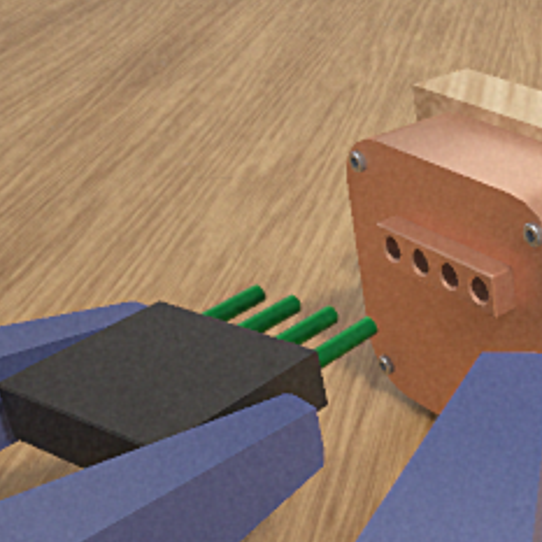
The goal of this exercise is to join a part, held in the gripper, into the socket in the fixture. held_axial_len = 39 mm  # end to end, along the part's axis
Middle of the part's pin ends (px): x=312, y=309
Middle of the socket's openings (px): x=433, y=268
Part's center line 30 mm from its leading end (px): x=145, y=407
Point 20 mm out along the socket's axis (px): x=333, y=312
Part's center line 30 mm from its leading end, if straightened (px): x=120, y=391
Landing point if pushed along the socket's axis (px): x=440, y=254
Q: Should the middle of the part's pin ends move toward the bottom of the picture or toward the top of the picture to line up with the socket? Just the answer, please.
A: Down
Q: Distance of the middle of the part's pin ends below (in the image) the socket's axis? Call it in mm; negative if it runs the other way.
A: -1.9
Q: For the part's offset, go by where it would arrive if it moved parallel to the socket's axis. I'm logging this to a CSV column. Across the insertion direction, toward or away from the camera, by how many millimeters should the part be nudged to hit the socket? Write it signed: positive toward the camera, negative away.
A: -4.1
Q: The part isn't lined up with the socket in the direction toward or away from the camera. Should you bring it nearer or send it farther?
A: Farther
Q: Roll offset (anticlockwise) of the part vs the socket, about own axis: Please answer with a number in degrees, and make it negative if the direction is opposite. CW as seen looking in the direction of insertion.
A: 2
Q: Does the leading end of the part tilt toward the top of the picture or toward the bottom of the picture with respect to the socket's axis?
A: Up
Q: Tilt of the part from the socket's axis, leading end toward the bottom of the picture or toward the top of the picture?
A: Up
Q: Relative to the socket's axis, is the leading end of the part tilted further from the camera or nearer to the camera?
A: Further
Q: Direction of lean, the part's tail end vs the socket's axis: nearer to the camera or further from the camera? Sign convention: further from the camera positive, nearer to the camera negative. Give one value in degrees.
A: -9
